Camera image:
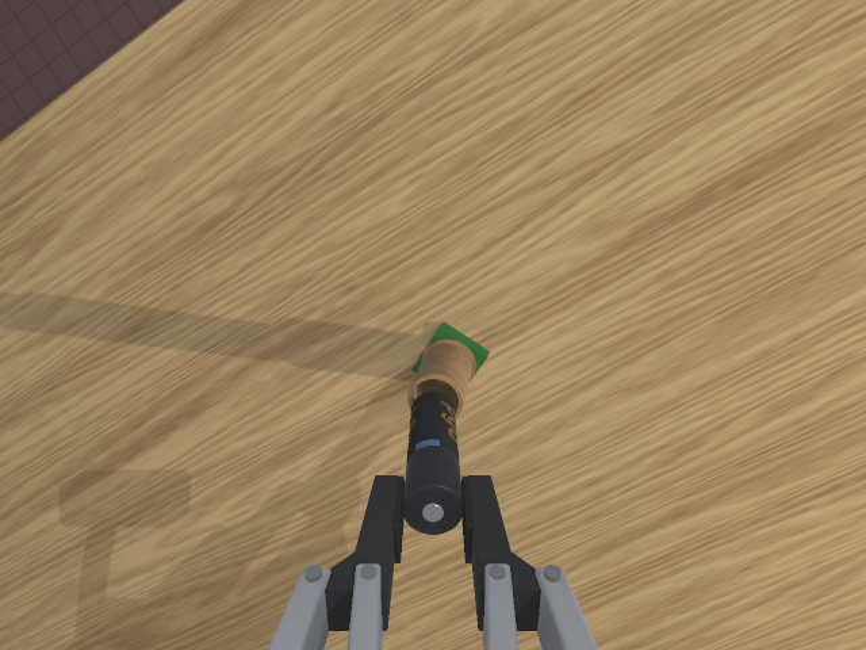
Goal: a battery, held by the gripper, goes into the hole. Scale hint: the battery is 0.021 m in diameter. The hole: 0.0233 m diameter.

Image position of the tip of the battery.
(433, 410)

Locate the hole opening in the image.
(435, 400)

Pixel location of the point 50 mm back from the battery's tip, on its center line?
(433, 475)

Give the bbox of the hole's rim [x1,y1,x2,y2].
[412, 379, 458, 421]

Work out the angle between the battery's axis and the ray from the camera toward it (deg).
29°

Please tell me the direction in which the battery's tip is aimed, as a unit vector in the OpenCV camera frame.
[0.00, -0.33, 0.94]

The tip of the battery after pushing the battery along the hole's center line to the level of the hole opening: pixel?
(435, 403)

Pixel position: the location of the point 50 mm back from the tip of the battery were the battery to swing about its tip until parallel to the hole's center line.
(411, 472)

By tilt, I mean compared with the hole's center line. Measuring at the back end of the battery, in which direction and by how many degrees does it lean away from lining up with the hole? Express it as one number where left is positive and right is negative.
-10°

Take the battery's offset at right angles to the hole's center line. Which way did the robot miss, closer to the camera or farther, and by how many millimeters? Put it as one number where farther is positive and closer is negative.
+1.6 mm

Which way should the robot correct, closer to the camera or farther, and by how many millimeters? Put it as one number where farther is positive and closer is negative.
-1.6 mm
